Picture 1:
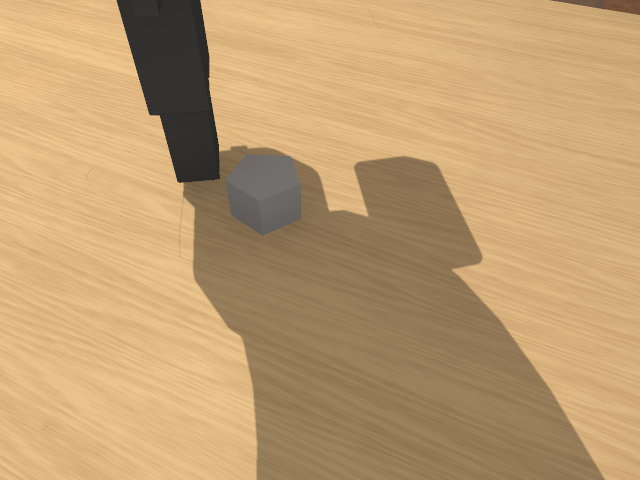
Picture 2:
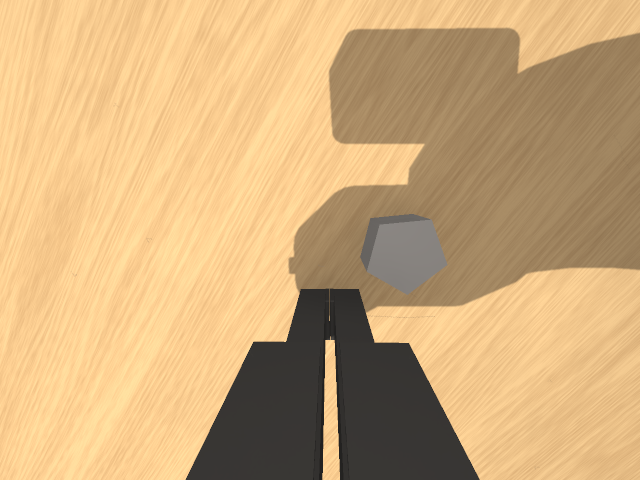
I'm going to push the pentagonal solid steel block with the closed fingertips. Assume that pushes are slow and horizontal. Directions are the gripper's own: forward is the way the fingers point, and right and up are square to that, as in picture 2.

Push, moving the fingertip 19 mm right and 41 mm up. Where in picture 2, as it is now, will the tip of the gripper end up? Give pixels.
[365, 235]

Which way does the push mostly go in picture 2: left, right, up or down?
up

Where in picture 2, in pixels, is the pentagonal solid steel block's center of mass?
[398, 249]

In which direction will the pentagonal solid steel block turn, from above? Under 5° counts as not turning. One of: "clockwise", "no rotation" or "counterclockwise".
clockwise

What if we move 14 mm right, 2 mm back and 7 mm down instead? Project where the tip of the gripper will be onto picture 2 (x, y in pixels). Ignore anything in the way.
[354, 319]

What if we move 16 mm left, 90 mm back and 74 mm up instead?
[198, 113]
